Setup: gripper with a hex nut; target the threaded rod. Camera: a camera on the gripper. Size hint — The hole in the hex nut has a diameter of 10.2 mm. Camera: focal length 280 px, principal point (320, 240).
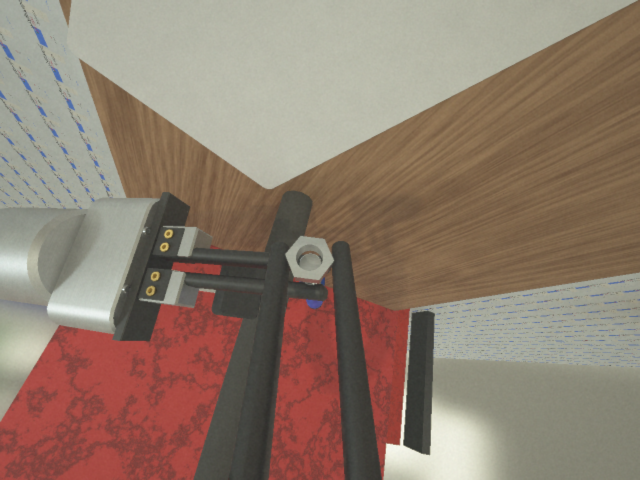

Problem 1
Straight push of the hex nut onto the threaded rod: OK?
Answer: Yes. It's lined up and straight, so slide it straight on.
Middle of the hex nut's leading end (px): (310, 262)
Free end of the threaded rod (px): (310, 264)
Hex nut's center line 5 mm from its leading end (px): (309, 259)
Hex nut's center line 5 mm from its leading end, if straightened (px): (309, 259)
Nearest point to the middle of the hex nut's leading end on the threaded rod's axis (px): (310, 262)
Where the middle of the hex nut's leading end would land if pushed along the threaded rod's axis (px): (310, 264)
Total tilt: 0.3°
